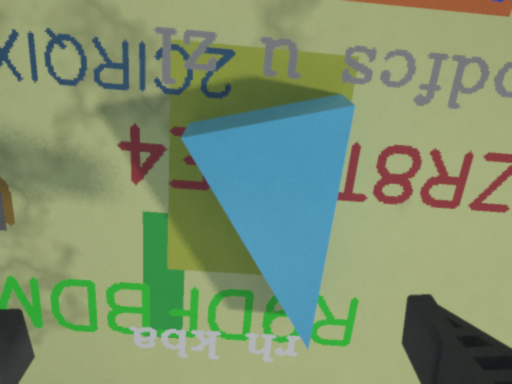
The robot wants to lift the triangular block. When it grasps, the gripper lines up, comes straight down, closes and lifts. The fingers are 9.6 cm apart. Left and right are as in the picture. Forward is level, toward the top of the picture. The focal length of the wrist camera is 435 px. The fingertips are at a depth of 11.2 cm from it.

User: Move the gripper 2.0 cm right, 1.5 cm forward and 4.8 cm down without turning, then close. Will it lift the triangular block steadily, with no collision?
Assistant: Yes
